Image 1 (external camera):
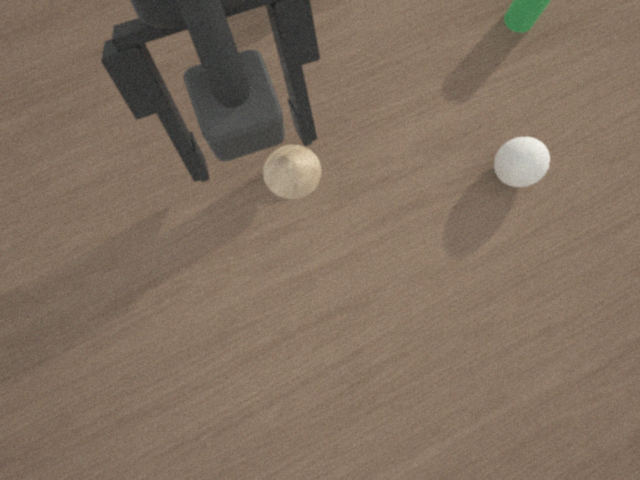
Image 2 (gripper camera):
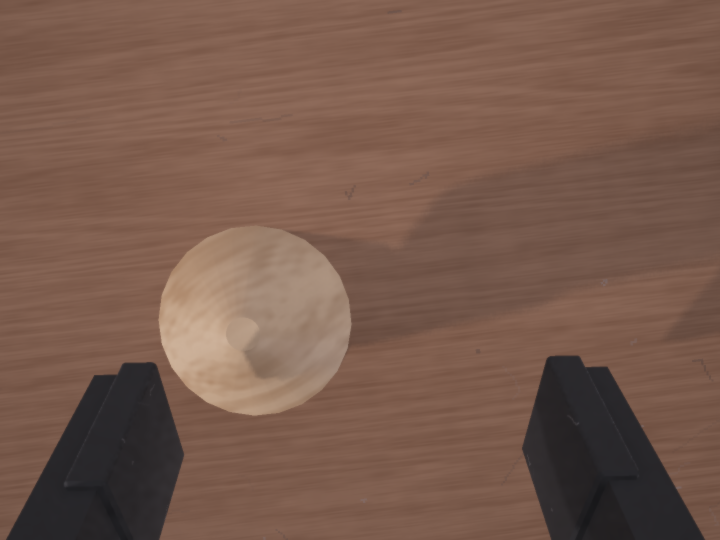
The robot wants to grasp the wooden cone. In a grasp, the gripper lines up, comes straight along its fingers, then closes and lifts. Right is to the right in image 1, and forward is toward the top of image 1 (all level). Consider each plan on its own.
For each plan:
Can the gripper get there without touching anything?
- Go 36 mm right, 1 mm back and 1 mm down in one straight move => Yes.
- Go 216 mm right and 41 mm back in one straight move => No.
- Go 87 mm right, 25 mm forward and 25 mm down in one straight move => No.
